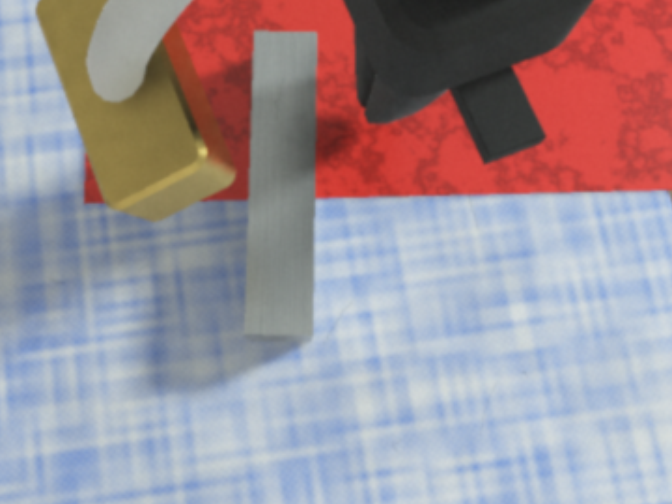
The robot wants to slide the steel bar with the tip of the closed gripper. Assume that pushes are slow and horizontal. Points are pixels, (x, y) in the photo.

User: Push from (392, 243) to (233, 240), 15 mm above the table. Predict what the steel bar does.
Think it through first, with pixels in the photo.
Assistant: In the photo, it goes mostly left.
The center of mass is at (282, 185).
The push's line passes below the center of mass.
Pushing left, below the center of mass, turns it clockwise.
Answer: It slides, and turns clockwise by about 35° (seen from above).
